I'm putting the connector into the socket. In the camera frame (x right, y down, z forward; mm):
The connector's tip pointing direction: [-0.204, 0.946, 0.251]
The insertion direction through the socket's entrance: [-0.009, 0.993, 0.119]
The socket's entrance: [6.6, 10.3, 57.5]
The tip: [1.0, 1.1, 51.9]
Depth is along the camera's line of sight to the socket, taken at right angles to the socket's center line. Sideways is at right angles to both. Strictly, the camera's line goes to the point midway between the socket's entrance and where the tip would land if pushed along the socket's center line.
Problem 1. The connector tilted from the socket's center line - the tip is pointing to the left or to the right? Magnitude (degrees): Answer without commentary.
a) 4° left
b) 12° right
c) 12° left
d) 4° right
c
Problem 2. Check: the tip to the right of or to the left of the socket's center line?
left
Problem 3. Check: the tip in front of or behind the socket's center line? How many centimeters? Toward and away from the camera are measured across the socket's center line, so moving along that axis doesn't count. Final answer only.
in front, 0.48 cm
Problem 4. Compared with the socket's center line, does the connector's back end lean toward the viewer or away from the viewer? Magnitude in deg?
toward, 7°
